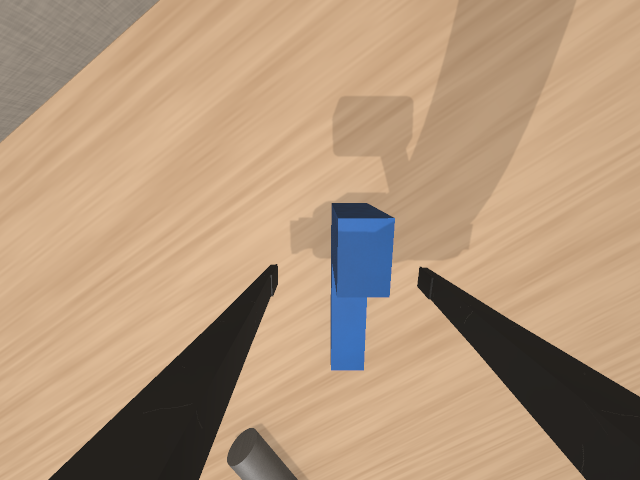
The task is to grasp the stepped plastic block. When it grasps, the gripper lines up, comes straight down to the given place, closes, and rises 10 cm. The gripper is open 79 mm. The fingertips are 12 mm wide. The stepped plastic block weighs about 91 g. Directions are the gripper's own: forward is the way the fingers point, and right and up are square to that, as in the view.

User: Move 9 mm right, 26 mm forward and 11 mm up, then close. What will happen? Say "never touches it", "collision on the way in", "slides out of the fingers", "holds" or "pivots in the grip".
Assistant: holds

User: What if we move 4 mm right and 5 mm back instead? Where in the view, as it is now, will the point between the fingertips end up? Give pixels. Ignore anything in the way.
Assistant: (355, 278)

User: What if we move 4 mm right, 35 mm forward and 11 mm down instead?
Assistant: (348, 270)

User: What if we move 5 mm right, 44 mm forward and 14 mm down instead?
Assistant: (346, 270)

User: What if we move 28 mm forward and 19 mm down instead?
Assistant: (342, 284)

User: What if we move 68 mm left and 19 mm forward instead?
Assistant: (238, 261)

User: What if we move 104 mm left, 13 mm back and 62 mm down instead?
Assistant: (163, 383)
